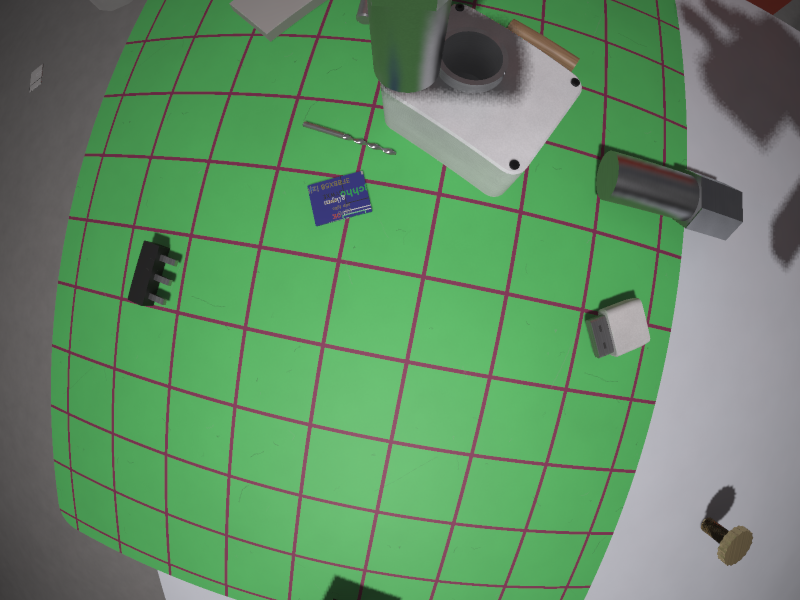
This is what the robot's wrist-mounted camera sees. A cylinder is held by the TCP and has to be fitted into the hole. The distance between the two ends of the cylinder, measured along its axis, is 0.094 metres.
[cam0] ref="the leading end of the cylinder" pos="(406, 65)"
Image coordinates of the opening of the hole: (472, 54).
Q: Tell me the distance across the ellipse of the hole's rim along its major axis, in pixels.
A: 63 px
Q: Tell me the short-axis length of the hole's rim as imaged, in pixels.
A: 48 px
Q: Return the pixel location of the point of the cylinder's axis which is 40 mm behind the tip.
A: (408, 6)
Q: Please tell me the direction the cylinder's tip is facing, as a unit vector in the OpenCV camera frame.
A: [-0.02, 0.00, 1.00]
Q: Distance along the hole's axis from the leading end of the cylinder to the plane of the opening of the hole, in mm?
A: 9.5 mm
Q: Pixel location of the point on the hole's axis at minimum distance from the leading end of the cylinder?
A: (475, 43)
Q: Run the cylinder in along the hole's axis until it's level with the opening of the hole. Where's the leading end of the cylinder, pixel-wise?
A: (406, 76)
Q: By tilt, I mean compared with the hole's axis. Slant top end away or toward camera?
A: toward
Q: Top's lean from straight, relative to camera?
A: 1.9° away from the camera.
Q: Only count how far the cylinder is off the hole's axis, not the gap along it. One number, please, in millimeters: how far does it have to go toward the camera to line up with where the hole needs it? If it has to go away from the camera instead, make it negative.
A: -17.9 mm
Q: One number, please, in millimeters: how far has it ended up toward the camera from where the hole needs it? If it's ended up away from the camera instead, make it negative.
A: +17.9 mm
